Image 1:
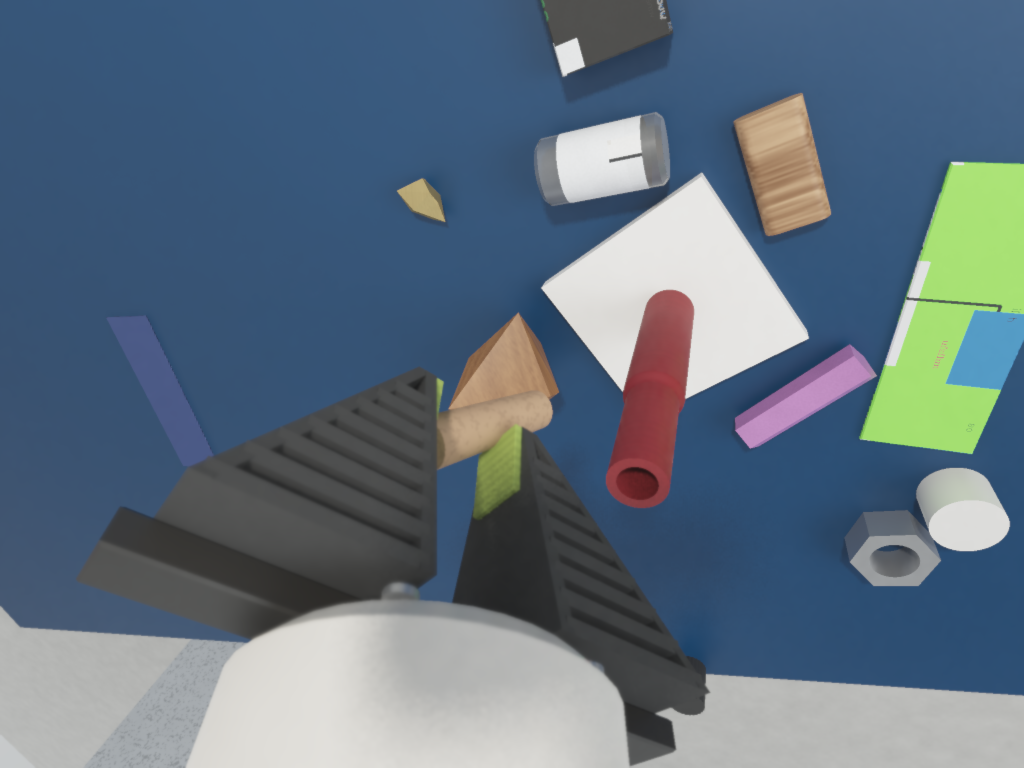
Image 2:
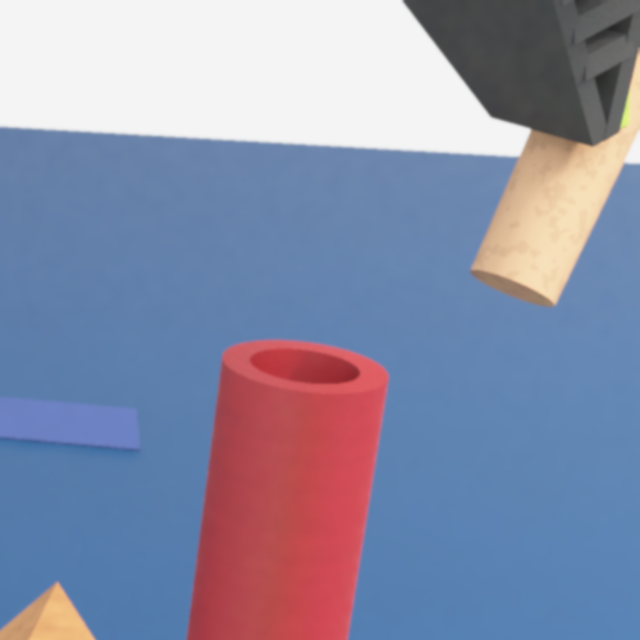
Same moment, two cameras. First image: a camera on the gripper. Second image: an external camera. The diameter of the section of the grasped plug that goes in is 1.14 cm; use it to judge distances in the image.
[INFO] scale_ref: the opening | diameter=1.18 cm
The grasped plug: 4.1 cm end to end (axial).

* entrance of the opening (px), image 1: [637, 483]
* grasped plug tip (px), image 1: [536, 409]
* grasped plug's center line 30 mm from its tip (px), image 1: [459, 433]
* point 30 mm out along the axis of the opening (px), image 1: [622, 562]
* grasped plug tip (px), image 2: [512, 288]
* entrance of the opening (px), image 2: [304, 366]
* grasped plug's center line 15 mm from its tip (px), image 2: [564, 172]
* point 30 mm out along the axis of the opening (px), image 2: [344, 87]
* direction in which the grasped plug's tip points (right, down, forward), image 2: [-0.42, 0.91, -0.01]
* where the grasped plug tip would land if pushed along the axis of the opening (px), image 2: [506, 321]
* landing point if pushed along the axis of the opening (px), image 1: [539, 401]
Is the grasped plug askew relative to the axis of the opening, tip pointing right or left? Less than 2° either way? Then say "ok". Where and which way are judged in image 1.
right
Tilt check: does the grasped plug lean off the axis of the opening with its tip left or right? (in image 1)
right
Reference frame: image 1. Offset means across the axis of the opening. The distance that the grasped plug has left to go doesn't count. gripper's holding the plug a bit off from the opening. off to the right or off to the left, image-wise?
to the left
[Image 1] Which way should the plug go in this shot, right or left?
It should go right.
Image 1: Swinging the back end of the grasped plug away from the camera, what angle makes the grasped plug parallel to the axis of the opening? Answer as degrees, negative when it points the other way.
13
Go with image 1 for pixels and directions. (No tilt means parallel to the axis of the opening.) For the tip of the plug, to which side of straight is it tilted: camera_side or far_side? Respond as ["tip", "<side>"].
["tip", "far_side"]
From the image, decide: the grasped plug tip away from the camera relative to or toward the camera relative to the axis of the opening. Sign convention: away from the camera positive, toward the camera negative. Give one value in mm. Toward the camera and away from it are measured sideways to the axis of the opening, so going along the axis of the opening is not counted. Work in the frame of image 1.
-16.8
